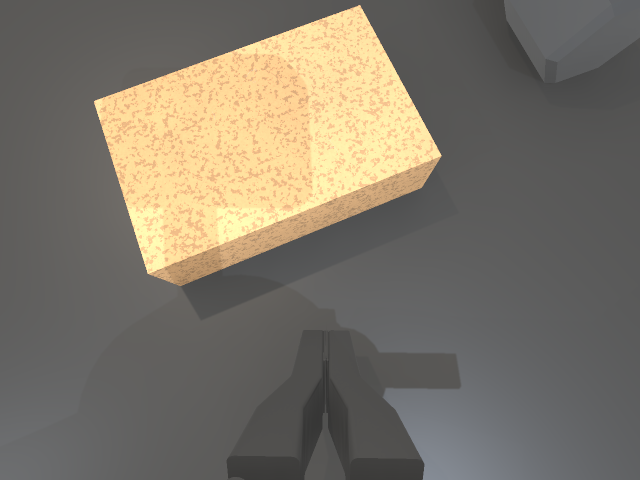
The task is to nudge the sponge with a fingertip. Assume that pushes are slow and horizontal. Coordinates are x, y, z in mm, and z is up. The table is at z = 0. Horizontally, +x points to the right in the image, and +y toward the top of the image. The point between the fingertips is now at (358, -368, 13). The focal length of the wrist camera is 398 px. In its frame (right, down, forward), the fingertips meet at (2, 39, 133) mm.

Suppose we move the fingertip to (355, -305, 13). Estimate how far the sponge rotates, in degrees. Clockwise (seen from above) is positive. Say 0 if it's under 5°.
-13
